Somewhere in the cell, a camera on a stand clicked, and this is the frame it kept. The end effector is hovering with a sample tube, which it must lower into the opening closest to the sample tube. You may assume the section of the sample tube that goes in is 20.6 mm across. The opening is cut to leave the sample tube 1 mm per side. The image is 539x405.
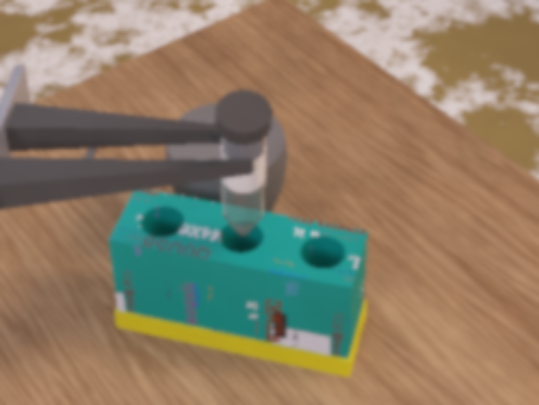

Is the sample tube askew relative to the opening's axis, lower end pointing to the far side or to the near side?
far side
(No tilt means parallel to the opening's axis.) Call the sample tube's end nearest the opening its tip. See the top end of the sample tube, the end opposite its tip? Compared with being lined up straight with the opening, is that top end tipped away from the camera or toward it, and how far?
Toward the camera, 11 degrees.
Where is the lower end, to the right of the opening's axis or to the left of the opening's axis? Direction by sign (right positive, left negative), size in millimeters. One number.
1.0
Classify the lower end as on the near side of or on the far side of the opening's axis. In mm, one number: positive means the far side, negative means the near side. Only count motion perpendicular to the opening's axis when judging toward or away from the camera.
1.6
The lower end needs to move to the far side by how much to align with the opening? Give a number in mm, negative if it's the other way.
-1.6
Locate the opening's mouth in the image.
(241, 236)
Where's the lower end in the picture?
(243, 230)
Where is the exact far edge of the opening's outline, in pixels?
(240, 220)
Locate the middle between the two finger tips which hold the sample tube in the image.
(254, 150)
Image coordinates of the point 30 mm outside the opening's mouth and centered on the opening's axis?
(239, 193)
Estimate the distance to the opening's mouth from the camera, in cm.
60.7 cm
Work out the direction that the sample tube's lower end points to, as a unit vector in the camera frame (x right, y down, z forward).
[0.00, 0.66, 0.75]
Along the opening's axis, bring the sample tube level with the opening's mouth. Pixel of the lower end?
(243, 234)
